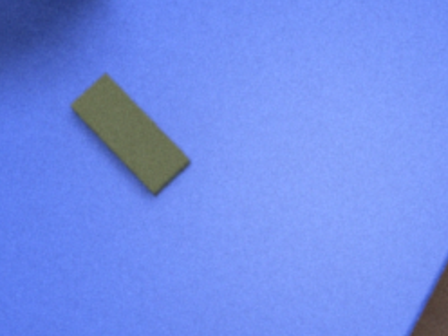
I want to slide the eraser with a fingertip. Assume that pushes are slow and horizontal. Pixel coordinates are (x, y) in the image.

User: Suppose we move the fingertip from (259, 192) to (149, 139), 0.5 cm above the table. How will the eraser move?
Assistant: It slides along with almost no turn.
